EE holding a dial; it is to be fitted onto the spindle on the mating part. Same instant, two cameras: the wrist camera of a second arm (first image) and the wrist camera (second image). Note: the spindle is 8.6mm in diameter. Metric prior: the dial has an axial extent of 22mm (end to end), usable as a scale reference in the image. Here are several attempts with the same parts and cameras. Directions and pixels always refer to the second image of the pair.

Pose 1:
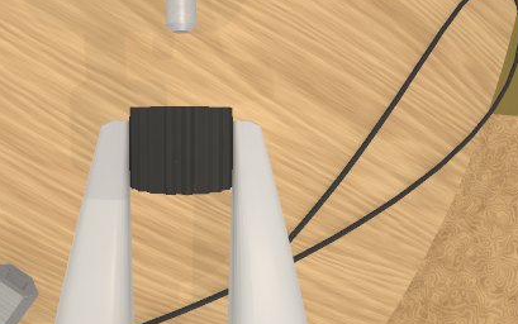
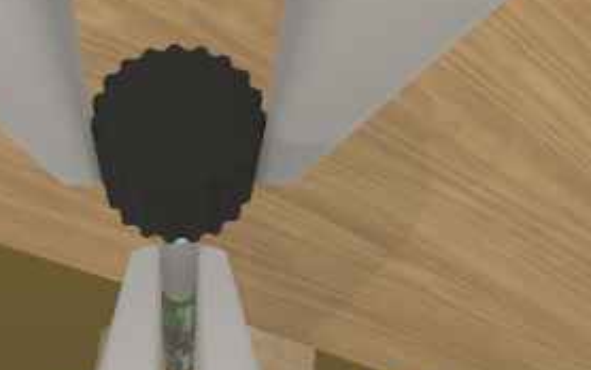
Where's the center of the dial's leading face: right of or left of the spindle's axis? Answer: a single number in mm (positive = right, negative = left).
0

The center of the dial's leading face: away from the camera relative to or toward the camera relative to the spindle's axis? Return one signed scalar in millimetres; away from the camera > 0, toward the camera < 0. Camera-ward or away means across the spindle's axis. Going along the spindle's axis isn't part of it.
0
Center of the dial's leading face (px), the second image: (178,174)

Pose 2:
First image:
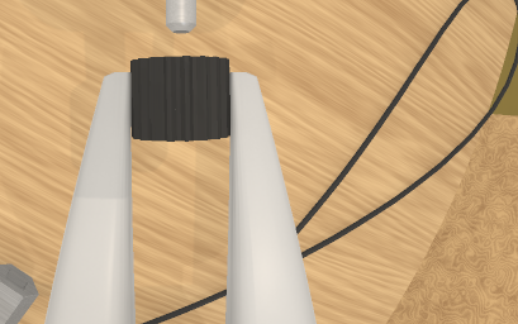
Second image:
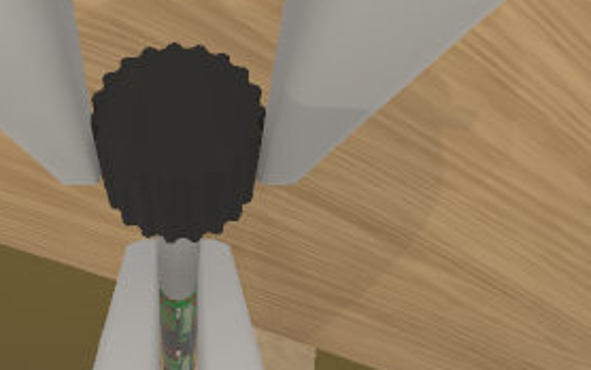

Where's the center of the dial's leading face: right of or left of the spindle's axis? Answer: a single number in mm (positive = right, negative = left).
0

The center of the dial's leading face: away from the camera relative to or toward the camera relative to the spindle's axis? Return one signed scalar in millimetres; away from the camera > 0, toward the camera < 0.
4
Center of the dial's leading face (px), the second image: (179,176)

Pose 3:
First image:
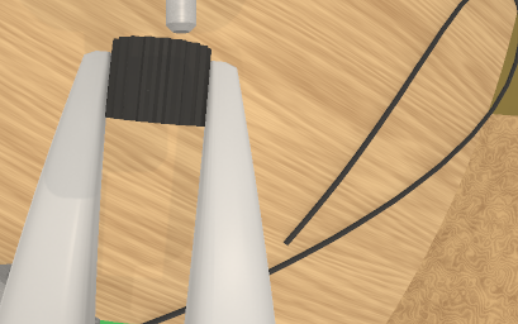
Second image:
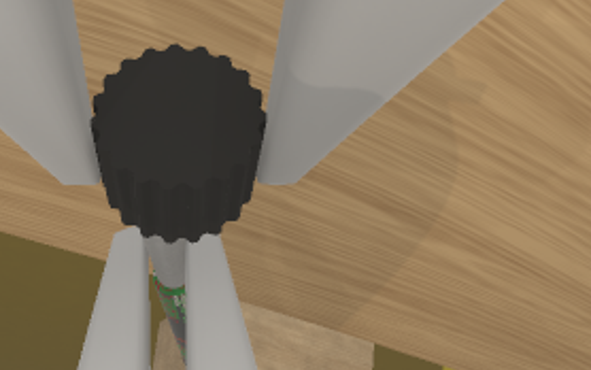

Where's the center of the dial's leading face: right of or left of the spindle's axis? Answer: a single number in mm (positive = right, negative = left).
6

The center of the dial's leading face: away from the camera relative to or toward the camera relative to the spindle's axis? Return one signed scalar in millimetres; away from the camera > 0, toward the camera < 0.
1
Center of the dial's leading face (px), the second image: (178,174)

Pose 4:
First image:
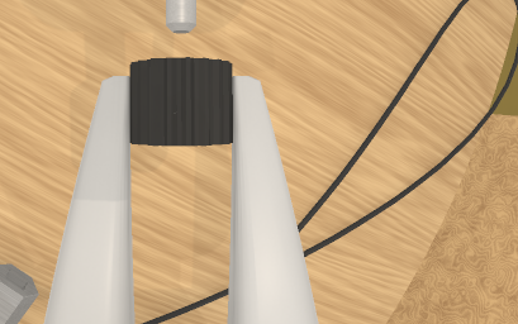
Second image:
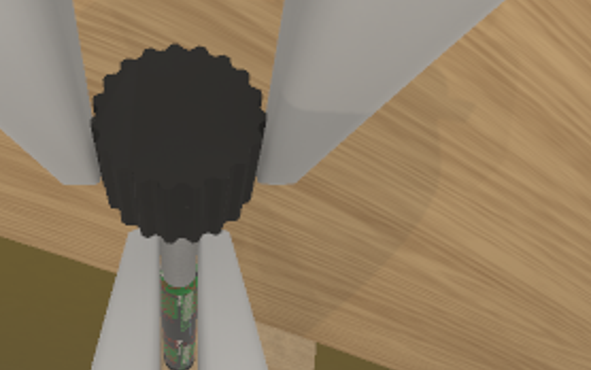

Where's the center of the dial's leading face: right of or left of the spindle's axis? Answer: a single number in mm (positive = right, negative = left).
0

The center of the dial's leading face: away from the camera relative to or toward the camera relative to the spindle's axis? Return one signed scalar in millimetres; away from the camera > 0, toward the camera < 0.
0
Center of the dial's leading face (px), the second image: (178,175)
